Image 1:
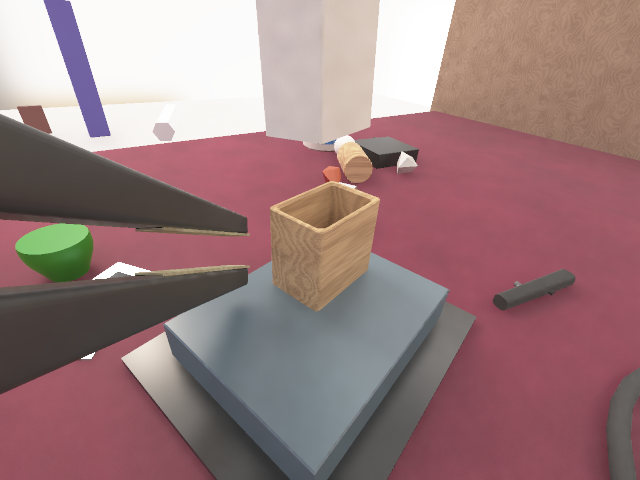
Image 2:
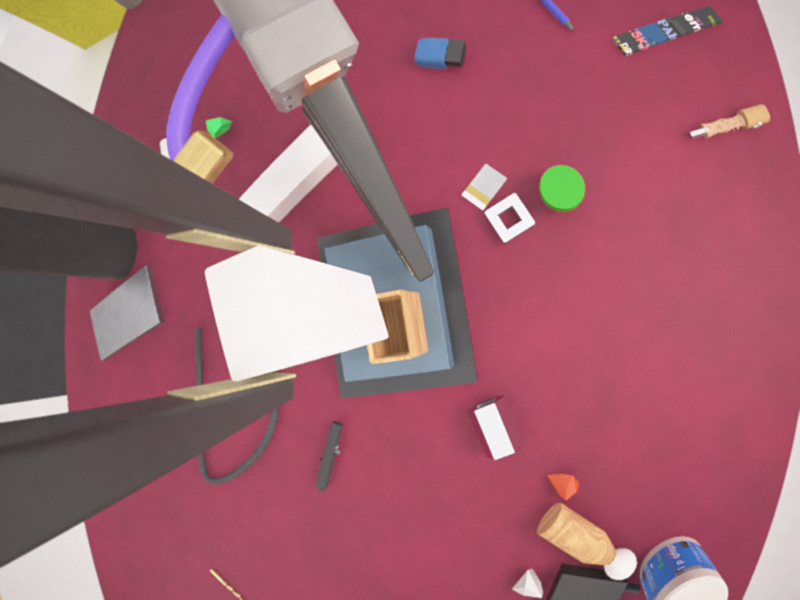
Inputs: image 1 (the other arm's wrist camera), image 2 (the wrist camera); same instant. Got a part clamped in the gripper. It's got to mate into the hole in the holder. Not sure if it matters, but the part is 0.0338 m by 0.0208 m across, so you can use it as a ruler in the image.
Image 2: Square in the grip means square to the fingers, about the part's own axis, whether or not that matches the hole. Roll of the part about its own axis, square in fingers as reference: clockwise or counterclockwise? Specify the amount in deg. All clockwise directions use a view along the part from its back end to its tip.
counterclockwise, 16.6°
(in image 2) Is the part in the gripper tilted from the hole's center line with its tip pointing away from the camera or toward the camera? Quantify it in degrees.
away, 4.8°
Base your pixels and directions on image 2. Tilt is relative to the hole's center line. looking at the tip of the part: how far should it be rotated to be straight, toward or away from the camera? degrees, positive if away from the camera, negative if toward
-4.8°
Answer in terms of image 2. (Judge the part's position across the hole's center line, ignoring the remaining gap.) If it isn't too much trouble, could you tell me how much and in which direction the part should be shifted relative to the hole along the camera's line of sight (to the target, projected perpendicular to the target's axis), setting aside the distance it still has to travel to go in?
3 mm toward the camera
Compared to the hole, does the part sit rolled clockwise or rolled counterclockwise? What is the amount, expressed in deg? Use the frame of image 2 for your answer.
counterclockwise, 7.9°
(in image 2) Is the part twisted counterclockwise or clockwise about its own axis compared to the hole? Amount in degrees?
counterclockwise, 7.9°
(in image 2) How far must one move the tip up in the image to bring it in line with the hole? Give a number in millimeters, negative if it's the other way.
-9
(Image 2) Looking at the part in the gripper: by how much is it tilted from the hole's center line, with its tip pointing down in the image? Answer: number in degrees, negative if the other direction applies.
-0.5
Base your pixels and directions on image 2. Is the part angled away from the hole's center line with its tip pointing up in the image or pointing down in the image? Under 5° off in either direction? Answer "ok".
ok
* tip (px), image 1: (322, 130)
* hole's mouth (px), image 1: (327, 202)
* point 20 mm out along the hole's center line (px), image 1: (331, 154)
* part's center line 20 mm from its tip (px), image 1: (322, 61)
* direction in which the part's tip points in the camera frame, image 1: [-0.01, 0.87, 0.49]
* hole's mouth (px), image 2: (386, 327)
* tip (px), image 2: (360, 312)
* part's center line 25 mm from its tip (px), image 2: (345, 312)
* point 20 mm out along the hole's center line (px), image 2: (374, 328)
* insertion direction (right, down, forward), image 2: [0.29, 0.02, 0.96]
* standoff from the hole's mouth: 31 mm
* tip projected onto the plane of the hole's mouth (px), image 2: (380, 312)
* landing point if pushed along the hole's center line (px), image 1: (317, 212)
